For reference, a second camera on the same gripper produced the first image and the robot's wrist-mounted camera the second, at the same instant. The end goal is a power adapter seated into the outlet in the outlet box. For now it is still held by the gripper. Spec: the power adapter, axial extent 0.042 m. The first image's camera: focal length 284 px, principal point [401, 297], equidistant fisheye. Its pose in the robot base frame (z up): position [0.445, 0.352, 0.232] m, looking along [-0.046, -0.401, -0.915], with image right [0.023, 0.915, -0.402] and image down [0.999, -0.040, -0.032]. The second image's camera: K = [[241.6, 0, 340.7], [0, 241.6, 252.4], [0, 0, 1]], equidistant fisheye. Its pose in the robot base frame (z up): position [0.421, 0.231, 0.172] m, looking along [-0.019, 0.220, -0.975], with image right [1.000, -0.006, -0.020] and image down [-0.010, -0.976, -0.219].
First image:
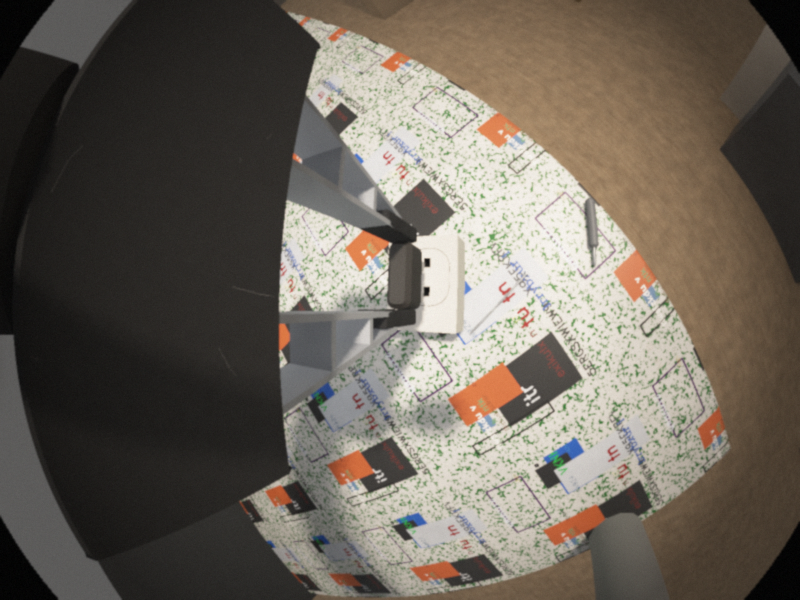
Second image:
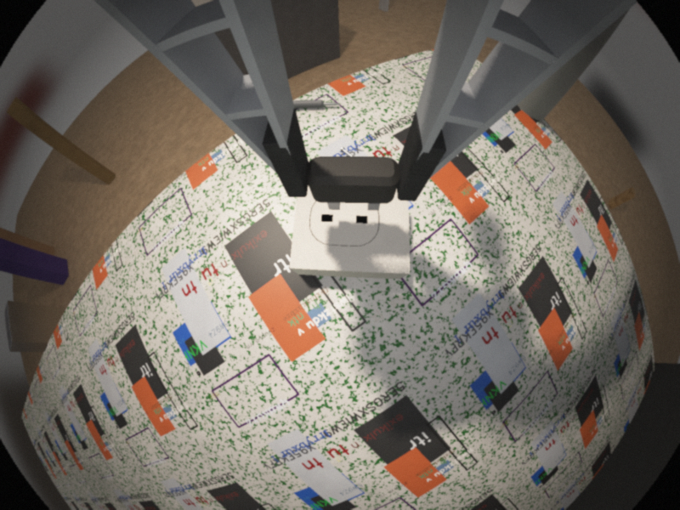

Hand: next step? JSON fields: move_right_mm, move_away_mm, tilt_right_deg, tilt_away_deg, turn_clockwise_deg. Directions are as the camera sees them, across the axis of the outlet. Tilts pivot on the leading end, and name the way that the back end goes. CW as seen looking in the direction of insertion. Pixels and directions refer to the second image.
{"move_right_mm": -5.5, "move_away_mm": -1.3, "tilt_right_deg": 2, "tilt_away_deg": -1, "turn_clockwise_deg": 1}
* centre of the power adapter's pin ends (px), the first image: [421, 282]
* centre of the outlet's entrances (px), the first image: [426, 276]
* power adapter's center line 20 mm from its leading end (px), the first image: [411, 278]
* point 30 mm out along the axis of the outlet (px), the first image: [412, 272]
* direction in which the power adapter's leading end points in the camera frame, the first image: [0.39, 0.07, 0.92]
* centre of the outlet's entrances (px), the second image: [344, 218]
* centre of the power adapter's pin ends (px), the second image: [353, 207]
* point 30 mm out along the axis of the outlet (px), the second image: [343, 198]
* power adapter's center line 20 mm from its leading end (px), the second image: [353, 190]
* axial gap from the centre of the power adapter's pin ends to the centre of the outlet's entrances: 16 mm
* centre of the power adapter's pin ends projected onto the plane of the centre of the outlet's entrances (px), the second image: [353, 217]
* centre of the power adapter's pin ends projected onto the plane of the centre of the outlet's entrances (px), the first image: [428, 284]
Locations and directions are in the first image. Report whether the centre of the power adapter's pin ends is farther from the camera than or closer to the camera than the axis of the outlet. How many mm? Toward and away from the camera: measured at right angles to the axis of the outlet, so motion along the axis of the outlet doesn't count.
3 mm closer
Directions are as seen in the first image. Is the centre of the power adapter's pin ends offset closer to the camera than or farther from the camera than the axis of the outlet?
closer
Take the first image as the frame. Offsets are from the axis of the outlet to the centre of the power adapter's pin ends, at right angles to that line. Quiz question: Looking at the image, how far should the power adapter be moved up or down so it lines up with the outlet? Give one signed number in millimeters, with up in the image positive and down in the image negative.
+5 mm
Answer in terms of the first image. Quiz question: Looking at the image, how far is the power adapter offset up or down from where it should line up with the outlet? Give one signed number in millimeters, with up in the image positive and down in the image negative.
-5 mm
